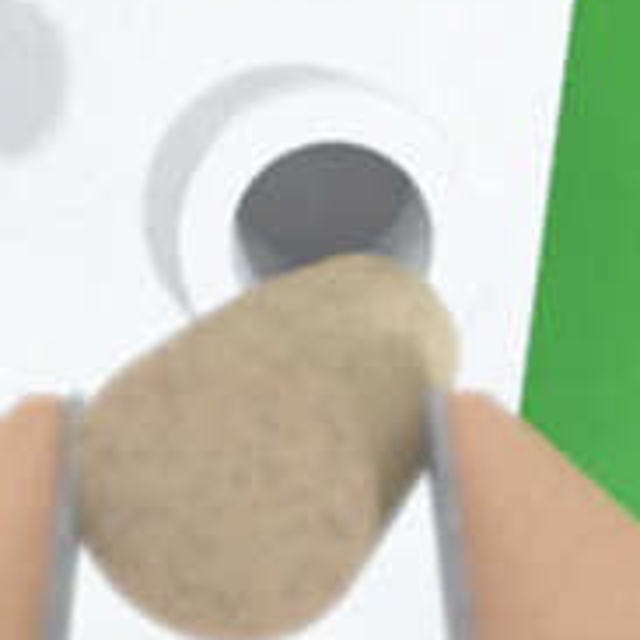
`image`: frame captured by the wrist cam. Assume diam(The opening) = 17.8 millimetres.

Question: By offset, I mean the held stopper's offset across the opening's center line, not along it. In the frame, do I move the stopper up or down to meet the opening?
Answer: down

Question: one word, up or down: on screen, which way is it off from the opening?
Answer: up

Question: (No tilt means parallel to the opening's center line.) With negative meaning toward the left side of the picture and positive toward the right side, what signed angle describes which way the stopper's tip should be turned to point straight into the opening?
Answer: -17°

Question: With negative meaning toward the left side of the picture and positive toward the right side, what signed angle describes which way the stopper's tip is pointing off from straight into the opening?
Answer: +17°

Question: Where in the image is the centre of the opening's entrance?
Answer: [332, 242]

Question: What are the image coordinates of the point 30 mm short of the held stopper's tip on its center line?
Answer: [235, 480]

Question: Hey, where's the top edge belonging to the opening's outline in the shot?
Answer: [333, 139]

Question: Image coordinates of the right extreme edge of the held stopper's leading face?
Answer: [461, 357]

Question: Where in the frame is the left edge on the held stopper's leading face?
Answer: [272, 342]

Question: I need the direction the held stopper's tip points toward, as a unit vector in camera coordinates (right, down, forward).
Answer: [0.29, -0.30, 0.91]

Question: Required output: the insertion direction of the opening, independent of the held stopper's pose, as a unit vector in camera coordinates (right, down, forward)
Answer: [0.00, -0.30, 0.95]

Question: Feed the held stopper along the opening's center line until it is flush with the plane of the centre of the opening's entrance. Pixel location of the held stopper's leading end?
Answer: [344, 232]
